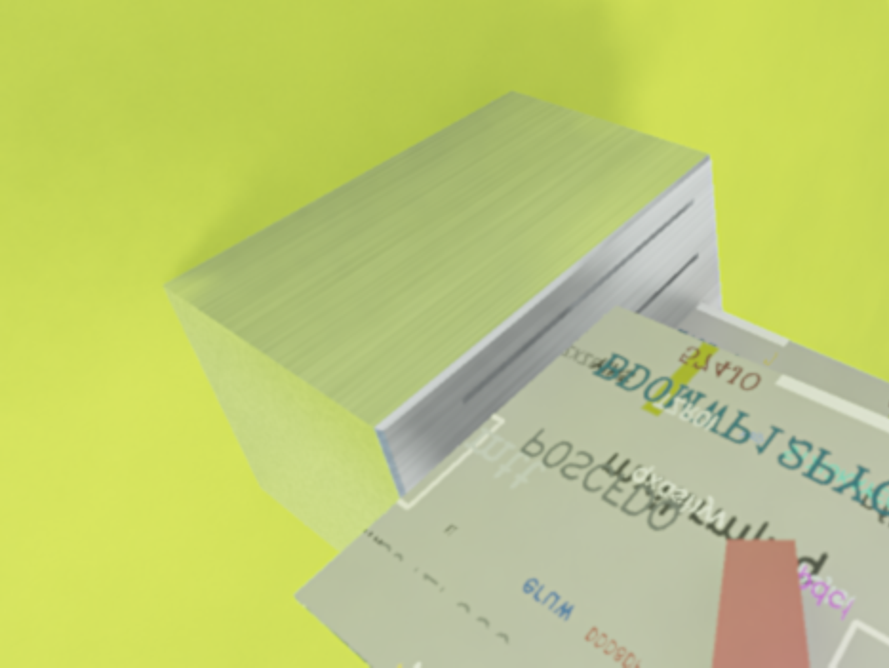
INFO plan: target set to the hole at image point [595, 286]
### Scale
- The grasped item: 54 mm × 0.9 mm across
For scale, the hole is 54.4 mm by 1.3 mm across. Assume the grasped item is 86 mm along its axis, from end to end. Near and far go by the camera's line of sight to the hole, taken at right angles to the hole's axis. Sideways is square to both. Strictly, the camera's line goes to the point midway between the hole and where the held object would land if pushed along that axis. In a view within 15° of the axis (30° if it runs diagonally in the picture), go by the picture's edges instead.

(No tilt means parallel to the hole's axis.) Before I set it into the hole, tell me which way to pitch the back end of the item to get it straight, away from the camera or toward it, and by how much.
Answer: Away from the camera by 3.4°
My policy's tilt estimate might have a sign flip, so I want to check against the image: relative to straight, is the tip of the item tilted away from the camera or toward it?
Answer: The tip is tilted away from the camera.
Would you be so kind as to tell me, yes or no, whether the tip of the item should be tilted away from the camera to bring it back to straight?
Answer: No
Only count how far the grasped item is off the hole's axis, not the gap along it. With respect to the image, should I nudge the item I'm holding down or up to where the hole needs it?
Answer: up
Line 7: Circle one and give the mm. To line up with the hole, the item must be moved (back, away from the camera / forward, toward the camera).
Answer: Back, away from the camera, 14.6 mm
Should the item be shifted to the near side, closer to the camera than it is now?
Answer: No
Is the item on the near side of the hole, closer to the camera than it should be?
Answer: Yes
